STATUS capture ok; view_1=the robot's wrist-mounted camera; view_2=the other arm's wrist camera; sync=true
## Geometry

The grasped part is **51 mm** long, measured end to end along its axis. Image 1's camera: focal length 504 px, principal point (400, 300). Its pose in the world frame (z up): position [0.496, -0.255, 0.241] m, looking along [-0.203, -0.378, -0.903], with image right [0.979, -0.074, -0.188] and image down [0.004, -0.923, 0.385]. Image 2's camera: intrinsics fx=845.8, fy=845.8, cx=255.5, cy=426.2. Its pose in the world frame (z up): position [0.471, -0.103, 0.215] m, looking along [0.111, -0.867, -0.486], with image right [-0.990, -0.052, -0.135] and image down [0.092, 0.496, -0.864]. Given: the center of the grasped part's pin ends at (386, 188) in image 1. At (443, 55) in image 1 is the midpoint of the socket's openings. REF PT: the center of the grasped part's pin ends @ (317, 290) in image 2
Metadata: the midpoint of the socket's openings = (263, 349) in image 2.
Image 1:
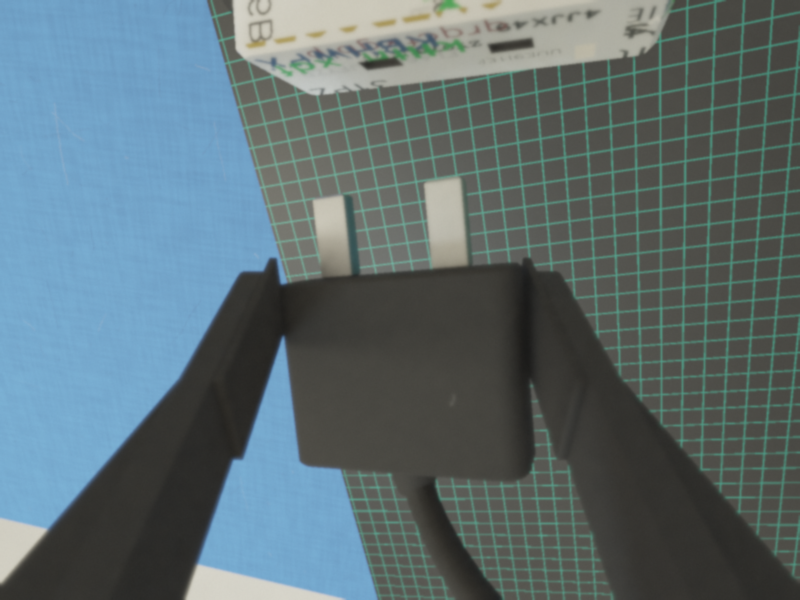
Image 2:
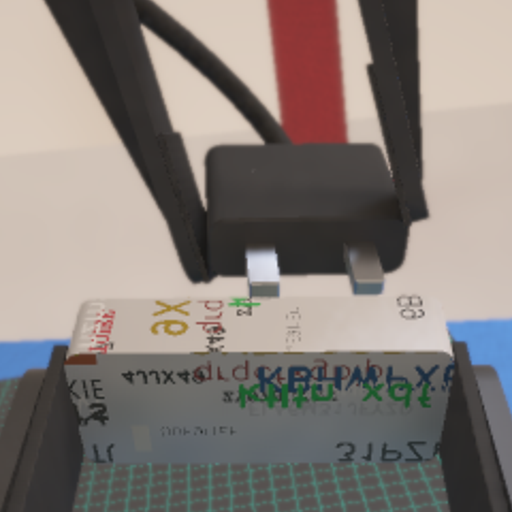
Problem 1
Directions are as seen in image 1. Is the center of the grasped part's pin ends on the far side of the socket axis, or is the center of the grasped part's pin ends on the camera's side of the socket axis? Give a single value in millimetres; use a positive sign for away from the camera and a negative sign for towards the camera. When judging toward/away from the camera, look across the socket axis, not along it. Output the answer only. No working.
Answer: +5

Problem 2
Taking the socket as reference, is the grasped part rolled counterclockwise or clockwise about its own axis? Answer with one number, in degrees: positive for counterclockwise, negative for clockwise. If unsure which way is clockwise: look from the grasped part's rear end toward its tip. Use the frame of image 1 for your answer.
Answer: +2

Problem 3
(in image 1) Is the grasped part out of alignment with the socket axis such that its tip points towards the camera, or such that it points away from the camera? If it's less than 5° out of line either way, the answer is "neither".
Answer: neither

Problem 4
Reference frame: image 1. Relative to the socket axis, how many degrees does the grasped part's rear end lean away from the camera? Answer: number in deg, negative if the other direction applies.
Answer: -1

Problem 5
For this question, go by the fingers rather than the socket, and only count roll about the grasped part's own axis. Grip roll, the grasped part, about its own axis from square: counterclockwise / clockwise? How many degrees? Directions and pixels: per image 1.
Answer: counterclockwise, 21°

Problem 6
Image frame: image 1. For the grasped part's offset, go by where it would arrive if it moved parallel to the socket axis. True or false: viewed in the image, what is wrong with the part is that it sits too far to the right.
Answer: False

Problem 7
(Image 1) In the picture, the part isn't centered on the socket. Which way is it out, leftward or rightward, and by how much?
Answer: Leftward, 10 mm

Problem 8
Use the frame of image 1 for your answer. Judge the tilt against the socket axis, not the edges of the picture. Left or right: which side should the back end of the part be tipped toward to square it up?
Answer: Left

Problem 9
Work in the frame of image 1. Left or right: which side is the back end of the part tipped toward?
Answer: Right
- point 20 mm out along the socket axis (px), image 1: (444, 179)
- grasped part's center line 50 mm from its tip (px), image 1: (413, 454)
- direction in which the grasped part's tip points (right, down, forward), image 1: [-0.10, -0.99, -0.10]
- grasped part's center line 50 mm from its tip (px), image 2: (293, 172)
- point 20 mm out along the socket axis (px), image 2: (263, 287)
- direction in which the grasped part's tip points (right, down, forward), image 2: [0.07, 0.70, -0.71]
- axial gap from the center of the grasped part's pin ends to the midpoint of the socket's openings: 21 mm
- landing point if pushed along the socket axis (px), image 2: (321, 354)
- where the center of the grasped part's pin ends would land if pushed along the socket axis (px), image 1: (383, 66)
